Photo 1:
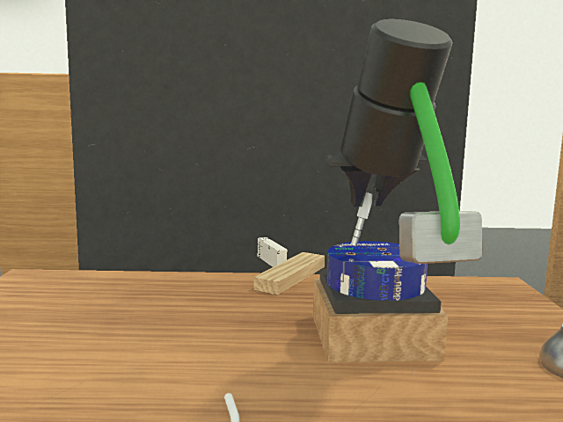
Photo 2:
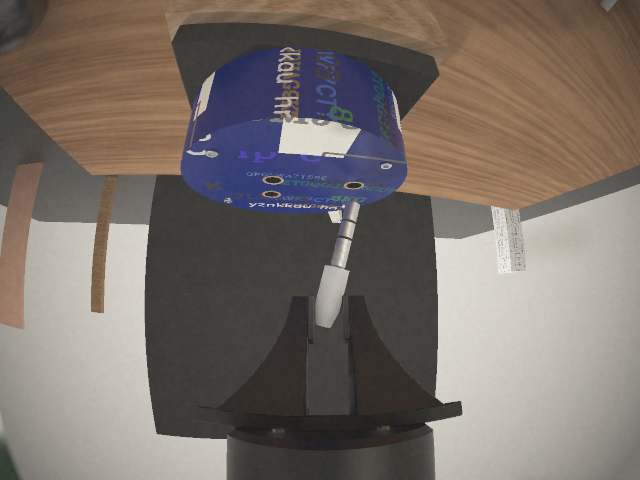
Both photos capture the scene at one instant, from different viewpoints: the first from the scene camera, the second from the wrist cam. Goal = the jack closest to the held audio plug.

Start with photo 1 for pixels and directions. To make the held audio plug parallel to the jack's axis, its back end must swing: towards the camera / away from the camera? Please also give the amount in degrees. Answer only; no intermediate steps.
Towards, 7°
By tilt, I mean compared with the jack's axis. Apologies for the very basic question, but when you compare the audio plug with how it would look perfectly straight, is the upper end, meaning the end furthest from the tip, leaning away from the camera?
Yes
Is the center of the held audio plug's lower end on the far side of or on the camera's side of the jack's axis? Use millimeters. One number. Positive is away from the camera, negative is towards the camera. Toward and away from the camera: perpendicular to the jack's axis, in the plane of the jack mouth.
-3.0
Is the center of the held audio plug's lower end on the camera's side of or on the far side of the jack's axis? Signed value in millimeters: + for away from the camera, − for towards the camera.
-3.0
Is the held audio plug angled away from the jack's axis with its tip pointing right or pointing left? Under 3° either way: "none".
Left
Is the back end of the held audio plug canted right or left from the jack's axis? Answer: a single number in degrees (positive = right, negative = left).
13
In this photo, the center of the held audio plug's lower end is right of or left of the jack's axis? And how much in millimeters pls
Right, 2.5 mm
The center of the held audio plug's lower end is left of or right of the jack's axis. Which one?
Right
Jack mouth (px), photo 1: (350, 253)
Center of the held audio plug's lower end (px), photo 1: (353, 245)
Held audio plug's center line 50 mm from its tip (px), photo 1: (367, 198)
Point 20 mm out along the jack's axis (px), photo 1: (351, 234)
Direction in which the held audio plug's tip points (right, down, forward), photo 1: [-0.26, 0.96, 0.10]
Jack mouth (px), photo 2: (353, 185)
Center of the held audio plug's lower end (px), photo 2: (353, 201)
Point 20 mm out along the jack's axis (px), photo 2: (355, 227)
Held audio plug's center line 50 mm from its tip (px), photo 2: (325, 314)
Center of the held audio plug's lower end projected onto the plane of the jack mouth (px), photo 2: (352, 182)
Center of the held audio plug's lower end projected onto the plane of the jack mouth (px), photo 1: (353, 254)
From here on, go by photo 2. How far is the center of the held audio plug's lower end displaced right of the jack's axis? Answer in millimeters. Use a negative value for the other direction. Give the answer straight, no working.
-0.6
